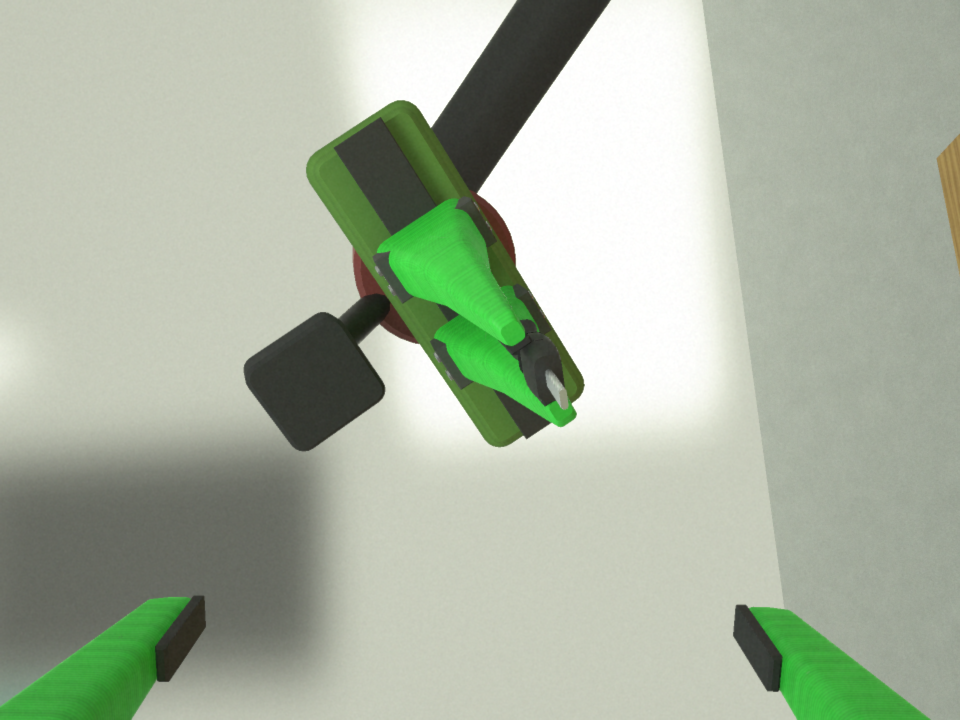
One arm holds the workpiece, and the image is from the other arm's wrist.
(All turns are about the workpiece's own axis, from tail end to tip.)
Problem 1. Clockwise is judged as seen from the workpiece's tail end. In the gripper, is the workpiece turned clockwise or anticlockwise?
Anticlockwise
